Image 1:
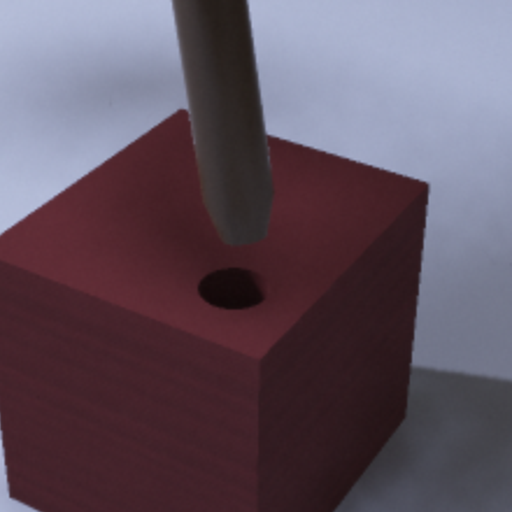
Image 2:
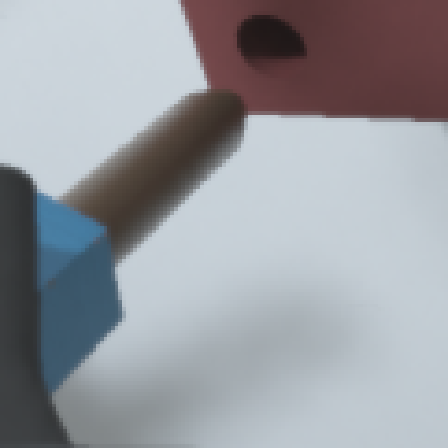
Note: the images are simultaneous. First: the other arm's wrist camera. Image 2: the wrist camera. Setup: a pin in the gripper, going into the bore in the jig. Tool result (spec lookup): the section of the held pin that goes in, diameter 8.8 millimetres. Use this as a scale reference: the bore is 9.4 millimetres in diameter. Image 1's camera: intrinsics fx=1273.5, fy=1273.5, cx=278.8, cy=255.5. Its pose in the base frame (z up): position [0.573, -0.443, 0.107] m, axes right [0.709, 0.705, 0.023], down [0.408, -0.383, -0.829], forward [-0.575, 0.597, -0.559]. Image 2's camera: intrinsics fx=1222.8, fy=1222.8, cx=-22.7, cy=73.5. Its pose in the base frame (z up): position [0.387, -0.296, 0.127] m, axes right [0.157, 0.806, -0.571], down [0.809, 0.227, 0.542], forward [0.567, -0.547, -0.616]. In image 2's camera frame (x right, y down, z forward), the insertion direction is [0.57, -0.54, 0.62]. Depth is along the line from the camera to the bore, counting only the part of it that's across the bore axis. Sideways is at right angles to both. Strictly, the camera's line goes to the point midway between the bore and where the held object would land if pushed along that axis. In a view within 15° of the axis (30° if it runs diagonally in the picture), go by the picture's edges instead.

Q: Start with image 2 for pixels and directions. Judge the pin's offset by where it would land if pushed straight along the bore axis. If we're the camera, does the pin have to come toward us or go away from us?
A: toward us
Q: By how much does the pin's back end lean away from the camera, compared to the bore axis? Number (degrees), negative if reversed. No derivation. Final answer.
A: -17
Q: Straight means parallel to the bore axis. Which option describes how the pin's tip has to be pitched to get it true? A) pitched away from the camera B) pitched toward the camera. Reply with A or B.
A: B
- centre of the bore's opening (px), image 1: (234, 288)
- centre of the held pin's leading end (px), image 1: (244, 237)
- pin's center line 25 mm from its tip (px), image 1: (214, 35)
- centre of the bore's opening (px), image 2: (270, 46)
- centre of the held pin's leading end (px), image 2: (225, 111)
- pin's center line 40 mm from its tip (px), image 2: (69, 247)
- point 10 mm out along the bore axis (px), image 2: (235, 91)
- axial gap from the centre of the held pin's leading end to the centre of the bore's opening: 10 mm
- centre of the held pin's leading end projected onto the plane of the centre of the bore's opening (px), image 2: (260, 66)
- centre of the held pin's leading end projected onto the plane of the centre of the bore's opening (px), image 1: (244, 303)
